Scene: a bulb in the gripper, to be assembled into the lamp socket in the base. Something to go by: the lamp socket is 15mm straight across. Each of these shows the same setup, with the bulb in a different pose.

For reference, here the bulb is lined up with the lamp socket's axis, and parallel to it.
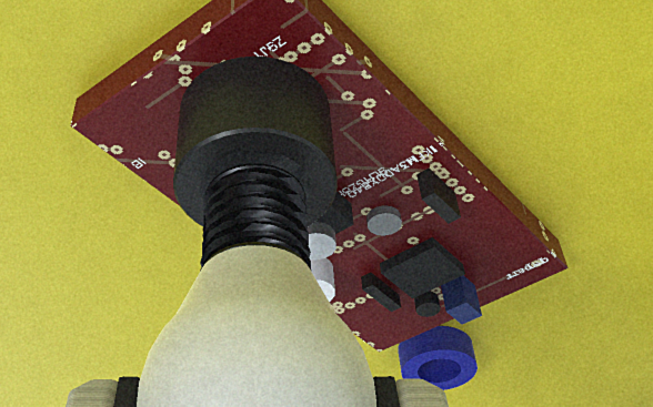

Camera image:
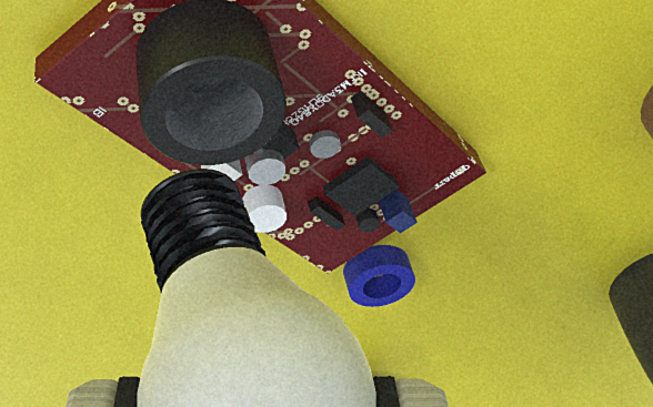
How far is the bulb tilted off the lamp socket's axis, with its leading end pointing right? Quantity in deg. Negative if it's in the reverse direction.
-8.5
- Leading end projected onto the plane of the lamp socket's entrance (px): [177, 111]
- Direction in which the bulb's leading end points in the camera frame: [-0.29, -0.61, 0.74]
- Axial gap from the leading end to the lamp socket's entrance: 18 mm
